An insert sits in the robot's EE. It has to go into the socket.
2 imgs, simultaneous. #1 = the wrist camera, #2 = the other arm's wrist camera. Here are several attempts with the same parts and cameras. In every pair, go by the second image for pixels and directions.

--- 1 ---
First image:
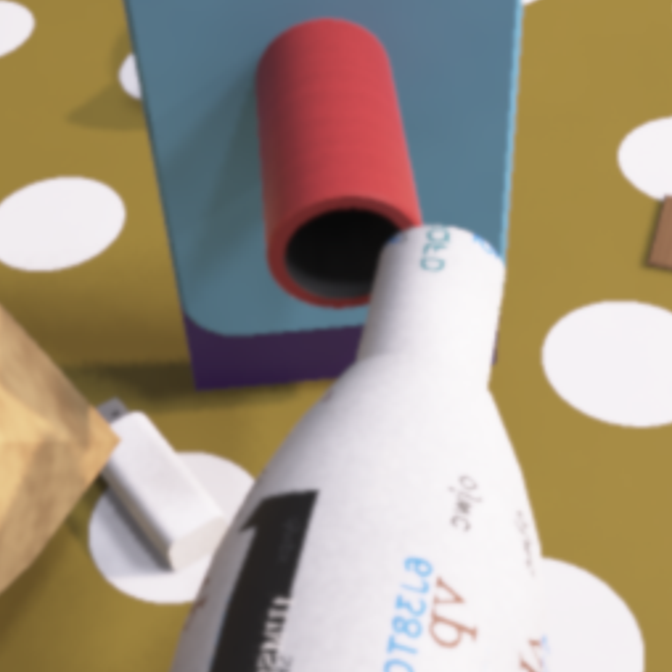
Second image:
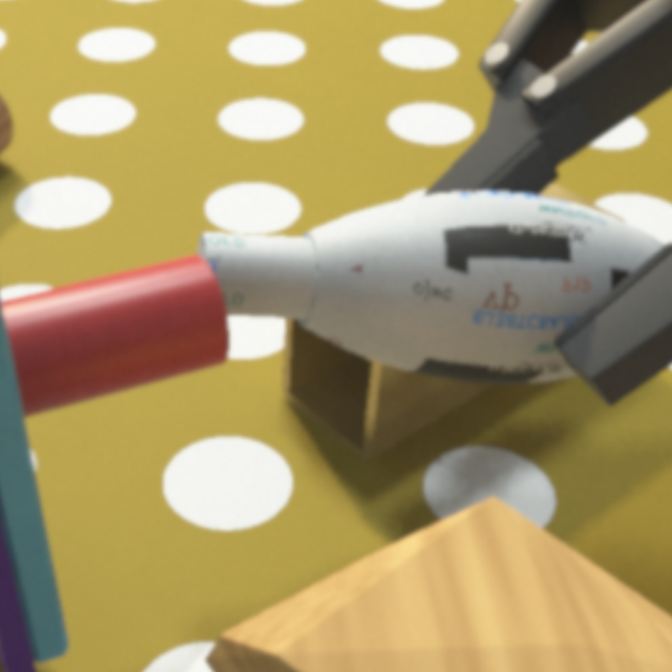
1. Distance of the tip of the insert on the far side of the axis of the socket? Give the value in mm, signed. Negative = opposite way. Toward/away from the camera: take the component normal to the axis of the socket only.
8.4
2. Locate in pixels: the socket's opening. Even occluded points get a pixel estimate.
(209, 309)
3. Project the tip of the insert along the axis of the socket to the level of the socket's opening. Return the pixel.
(186, 277)

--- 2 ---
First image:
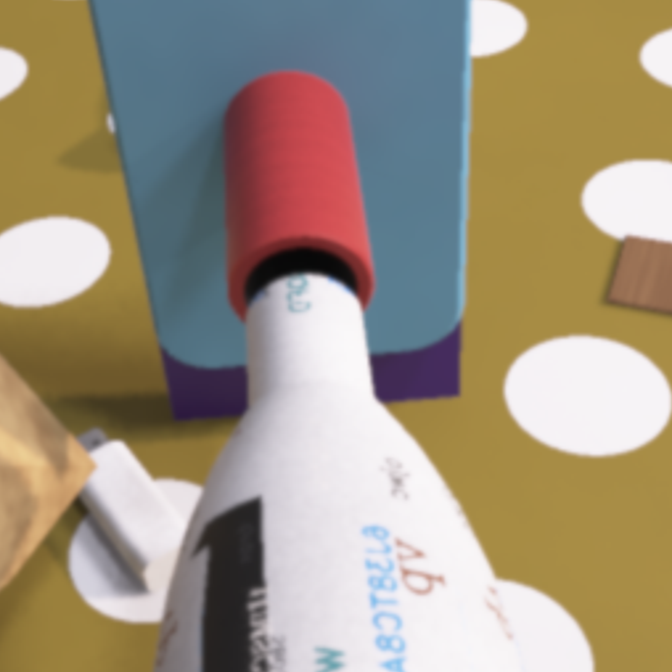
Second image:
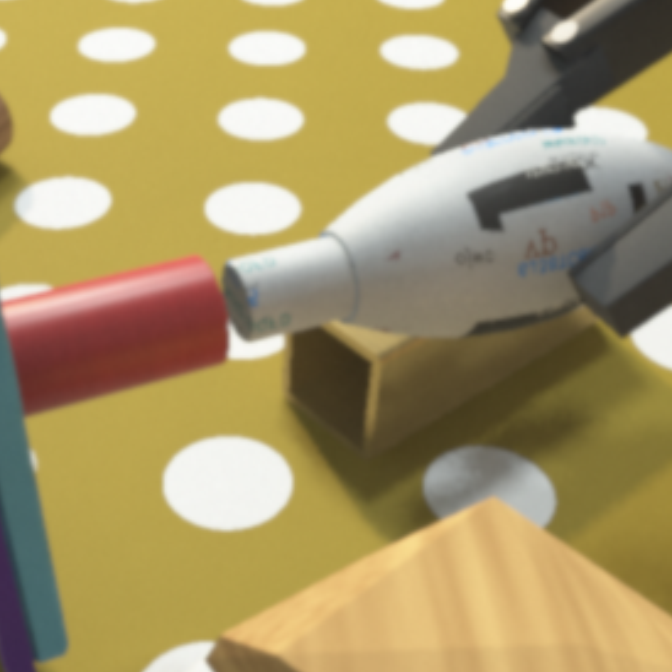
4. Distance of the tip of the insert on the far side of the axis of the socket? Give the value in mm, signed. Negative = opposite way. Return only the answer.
0.0
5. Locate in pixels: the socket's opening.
(209, 309)
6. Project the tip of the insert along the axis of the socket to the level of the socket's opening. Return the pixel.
(209, 309)
